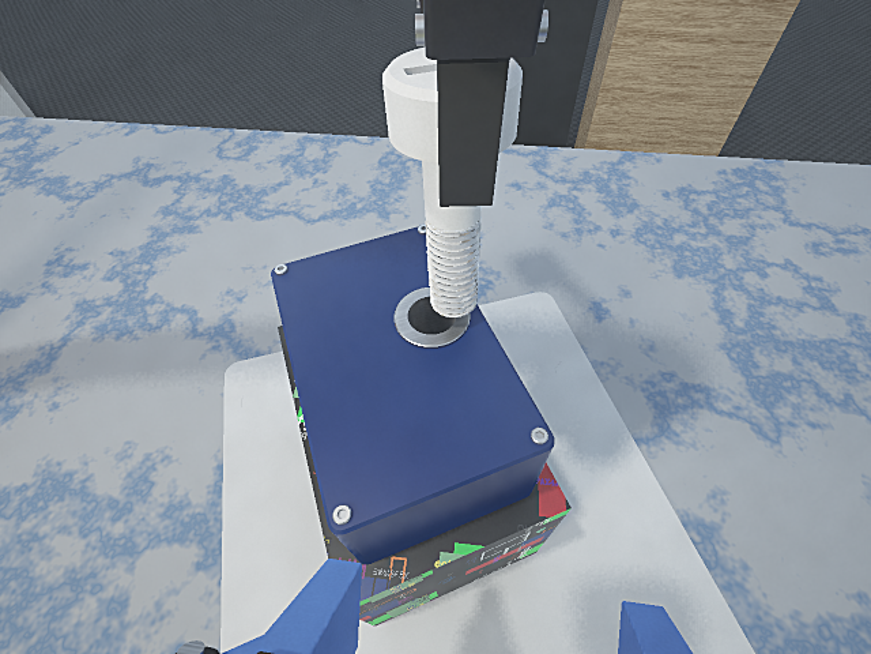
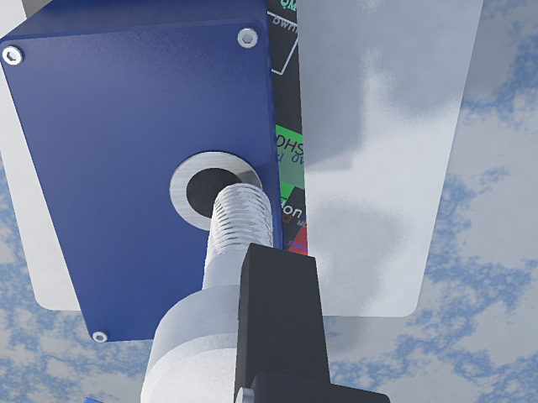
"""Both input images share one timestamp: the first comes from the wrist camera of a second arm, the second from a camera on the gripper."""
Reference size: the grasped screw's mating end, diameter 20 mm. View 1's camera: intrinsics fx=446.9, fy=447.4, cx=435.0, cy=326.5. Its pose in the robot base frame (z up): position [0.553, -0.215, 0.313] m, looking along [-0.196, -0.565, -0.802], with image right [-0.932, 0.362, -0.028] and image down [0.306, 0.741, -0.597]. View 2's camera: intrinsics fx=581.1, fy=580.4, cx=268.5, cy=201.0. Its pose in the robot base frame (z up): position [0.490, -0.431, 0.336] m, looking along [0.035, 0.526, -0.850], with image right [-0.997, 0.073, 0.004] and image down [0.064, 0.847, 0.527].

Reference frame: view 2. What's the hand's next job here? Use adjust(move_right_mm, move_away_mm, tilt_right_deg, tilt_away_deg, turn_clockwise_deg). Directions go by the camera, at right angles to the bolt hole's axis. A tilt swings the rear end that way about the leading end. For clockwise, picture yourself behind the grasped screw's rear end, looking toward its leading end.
adjust(-9.6, -0.2, 0, 5, 0)
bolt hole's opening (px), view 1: (431, 314)
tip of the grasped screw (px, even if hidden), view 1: (453, 301)
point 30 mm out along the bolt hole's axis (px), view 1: (429, 265)
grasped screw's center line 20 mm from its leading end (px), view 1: (453, 264)
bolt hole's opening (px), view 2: (216, 194)
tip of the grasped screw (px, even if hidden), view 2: (242, 207)
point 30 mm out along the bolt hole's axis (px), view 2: (208, 244)
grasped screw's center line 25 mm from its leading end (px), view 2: (240, 246)
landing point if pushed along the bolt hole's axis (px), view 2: (243, 197)
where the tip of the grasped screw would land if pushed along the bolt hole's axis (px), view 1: (453, 311)
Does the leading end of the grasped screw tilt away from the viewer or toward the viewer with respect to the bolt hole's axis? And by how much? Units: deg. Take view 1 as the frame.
5° toward
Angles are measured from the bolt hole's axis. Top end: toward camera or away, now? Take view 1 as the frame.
away
